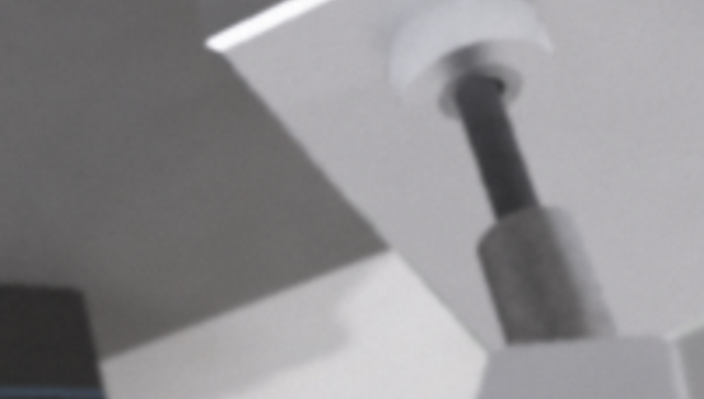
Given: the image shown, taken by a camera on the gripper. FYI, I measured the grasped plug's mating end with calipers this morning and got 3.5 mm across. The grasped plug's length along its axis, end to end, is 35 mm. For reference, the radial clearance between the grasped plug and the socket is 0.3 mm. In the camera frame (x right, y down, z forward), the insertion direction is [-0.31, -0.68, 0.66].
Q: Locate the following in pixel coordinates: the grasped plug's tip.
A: [474, 87]
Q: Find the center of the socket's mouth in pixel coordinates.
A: [480, 92]
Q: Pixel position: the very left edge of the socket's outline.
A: [456, 101]
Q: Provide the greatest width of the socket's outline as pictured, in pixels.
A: 52
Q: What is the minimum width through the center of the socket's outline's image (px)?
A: 30
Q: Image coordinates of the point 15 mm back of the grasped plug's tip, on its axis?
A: [530, 249]
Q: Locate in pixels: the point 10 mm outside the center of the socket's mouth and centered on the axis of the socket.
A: [517, 197]
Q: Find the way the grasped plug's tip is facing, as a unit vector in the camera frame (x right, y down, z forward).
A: [-0.31, -0.68, 0.66]
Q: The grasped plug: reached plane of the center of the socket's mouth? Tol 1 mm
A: yes
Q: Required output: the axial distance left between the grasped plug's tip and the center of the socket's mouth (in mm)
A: 0.2
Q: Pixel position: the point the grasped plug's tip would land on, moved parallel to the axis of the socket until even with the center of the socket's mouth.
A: [473, 86]
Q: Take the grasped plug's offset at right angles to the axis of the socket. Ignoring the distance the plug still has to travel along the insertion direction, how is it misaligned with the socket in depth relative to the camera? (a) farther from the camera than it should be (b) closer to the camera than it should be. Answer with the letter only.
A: b
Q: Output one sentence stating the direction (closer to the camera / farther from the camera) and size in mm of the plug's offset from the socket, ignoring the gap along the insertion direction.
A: The plug is 1.1 mm closer to the camera.
